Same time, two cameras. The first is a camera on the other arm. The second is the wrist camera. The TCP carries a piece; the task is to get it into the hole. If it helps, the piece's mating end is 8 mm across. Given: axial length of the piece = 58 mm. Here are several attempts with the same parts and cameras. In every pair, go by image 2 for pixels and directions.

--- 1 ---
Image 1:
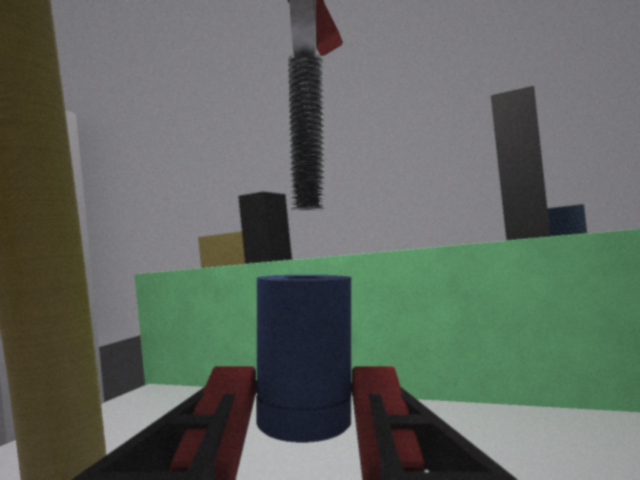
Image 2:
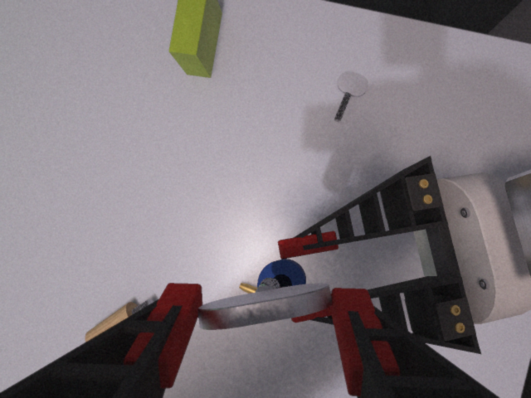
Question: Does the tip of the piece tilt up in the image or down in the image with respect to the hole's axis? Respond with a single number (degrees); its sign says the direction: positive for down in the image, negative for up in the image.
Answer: 0
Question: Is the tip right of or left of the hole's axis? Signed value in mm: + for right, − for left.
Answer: -3.5
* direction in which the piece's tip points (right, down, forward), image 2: [0.04, 0.14, 0.99]

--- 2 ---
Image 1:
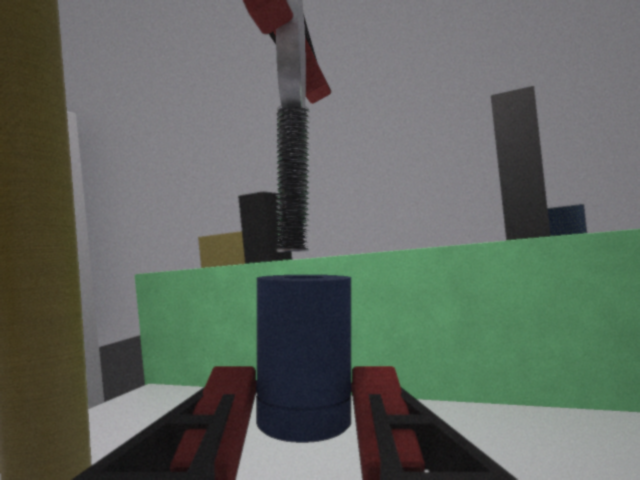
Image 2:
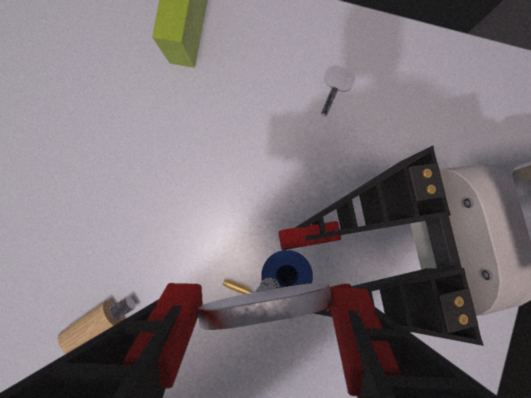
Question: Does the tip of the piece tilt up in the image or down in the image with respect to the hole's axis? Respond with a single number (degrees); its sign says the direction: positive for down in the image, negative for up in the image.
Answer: 0
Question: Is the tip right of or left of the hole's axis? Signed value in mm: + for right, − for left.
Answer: -6.7
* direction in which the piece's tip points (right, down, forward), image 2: [0.04, 0.14, 0.99]

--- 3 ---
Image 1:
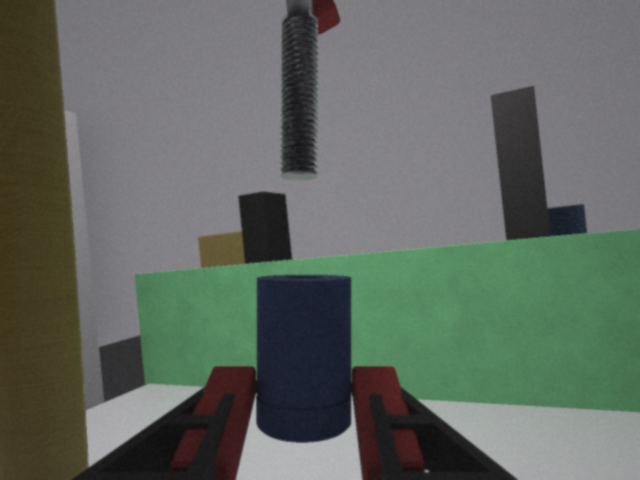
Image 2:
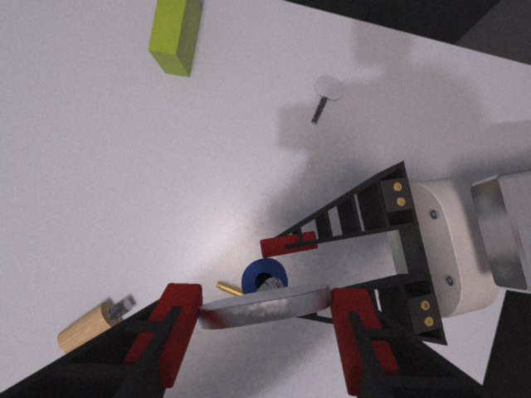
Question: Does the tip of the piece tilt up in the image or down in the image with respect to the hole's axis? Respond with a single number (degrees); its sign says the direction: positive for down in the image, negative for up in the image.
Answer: 0
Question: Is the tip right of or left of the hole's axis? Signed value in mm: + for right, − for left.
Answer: +4.4
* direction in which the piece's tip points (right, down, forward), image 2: [0.07, 0.14, 0.99]

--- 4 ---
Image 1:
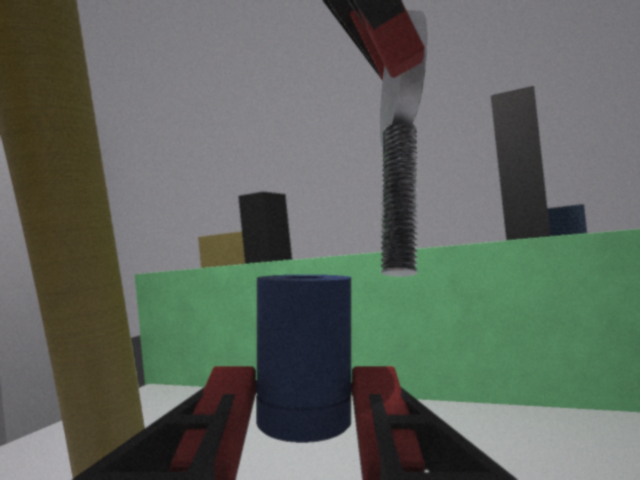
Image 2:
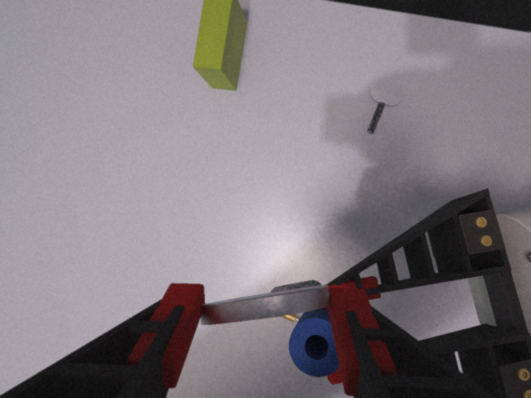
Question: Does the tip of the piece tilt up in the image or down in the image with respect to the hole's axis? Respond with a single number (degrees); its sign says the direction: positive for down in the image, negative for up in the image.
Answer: 0
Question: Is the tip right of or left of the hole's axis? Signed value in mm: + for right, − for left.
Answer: -0.6
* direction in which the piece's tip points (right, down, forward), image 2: [0.41, 0.14, 0.90]
